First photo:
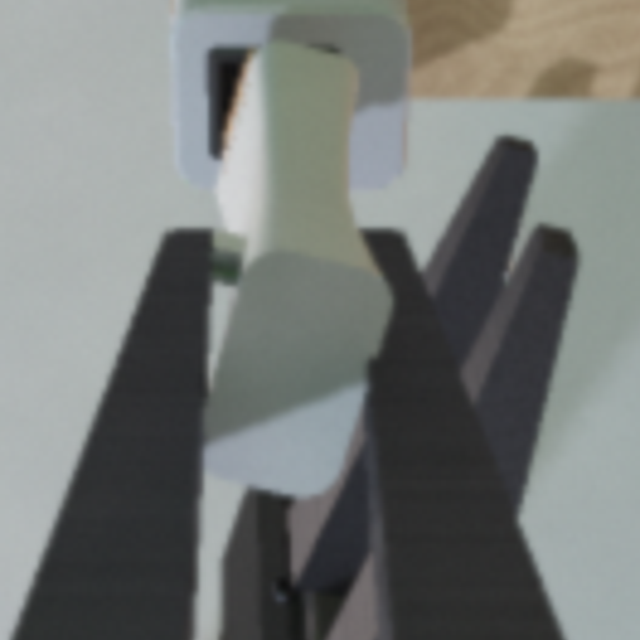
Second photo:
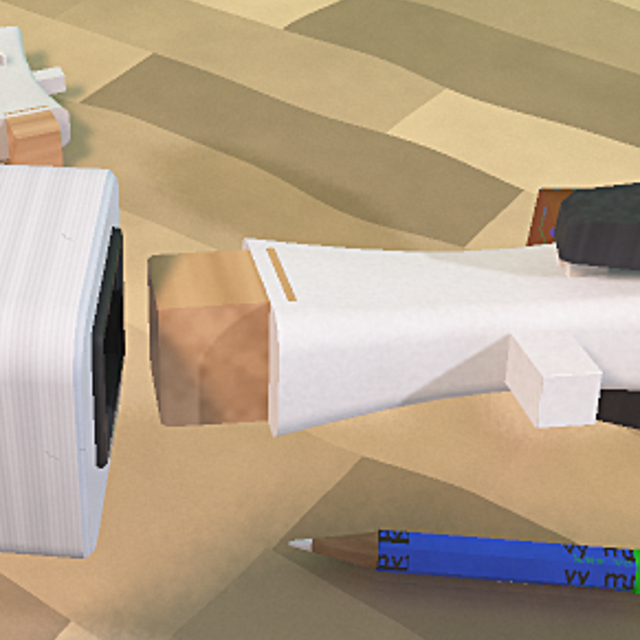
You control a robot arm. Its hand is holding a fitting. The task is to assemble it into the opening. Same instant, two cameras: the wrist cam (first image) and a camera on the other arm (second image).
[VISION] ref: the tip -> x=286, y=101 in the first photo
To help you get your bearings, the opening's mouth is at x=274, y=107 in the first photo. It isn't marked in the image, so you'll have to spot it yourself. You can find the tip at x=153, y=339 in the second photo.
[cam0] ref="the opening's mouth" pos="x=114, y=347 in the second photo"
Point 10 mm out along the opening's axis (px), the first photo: x=274, y=145
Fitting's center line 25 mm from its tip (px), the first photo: x=288, y=176
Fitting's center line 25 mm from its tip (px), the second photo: x=364, y=326
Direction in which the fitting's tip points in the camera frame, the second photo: [-1.00, 0.06, -0.02]
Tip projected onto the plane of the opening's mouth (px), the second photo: x=118, y=337
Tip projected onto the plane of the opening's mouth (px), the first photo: x=286, y=86

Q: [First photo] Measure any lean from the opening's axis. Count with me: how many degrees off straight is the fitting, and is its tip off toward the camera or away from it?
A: 11 degrees, away from the camera.

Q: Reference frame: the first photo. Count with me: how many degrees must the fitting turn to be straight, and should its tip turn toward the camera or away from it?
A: 11 degrees, toward the camera.

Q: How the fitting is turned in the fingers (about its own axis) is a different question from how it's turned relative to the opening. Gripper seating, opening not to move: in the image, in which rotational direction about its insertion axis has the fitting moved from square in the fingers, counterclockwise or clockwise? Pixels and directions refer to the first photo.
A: Clockwise

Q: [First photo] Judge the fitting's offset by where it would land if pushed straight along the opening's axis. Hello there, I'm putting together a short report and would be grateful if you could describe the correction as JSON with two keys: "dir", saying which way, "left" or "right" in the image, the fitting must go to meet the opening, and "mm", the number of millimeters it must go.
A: {"dir": "left", "mm": 1.9}

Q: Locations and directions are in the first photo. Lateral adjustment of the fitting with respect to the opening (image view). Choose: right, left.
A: Left

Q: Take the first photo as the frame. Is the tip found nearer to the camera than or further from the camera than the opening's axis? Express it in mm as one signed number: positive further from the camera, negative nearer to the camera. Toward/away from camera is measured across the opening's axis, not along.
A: -3.9

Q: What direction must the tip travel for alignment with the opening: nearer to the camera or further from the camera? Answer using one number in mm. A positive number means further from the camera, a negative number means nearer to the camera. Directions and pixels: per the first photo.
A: +3.9

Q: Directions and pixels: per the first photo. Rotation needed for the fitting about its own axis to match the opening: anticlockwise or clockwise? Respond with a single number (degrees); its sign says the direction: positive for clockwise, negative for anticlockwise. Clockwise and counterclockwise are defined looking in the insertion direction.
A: -15

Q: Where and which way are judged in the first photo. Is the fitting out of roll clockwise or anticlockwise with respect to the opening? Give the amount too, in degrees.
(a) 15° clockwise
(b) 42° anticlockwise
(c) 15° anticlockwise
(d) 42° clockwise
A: a
